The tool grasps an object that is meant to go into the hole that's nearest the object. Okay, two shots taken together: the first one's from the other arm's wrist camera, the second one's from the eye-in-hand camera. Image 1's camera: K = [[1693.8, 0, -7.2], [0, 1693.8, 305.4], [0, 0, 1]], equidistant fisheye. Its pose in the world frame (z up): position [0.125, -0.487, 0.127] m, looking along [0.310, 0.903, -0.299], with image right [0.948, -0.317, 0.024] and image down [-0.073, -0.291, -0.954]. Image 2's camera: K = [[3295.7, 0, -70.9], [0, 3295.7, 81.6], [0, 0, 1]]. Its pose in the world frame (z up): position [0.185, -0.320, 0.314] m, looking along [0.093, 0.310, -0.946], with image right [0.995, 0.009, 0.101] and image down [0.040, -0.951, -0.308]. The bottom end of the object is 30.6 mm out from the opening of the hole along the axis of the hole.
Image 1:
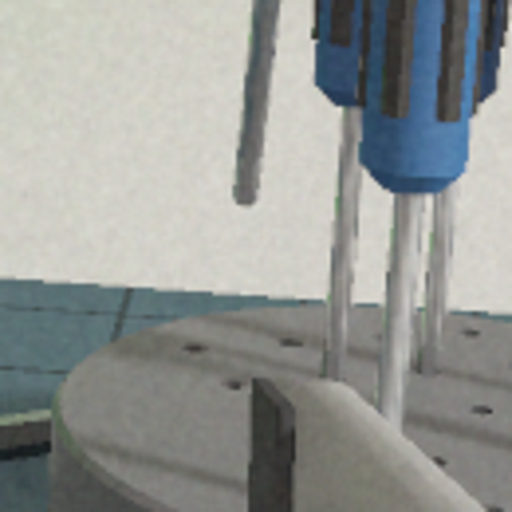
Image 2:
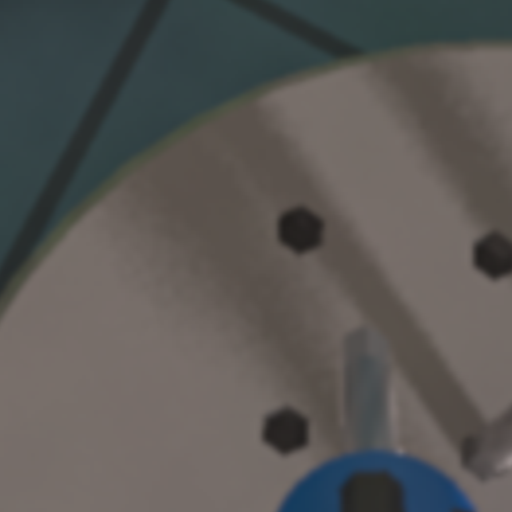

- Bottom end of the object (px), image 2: (364, 348)
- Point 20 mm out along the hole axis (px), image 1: (240, 264)
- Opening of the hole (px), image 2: (285, 430)
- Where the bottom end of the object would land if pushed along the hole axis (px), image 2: (285, 429)
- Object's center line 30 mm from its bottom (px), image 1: (261, 49)
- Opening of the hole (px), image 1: (232, 384)
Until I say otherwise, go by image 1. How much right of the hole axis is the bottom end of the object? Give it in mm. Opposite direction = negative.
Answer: 0
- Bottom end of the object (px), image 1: (244, 199)
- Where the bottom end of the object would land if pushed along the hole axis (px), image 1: (231, 384)
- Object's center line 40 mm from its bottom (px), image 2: (373, 494)
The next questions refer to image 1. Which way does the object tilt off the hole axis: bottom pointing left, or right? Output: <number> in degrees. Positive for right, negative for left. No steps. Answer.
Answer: -2
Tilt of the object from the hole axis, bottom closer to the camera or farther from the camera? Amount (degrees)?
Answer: Farther, 30°
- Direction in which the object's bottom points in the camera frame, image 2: [0.11, -0.16, 0.98]
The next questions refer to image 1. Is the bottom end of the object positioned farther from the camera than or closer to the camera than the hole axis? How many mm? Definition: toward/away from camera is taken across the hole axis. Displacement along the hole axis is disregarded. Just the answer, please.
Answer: 0 mm
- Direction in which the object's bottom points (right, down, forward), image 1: [0.02, 0.68, 0.74]
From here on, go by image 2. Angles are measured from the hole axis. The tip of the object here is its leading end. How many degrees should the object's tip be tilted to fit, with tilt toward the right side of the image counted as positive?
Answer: -12°
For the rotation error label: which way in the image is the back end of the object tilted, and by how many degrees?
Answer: Left, 12°
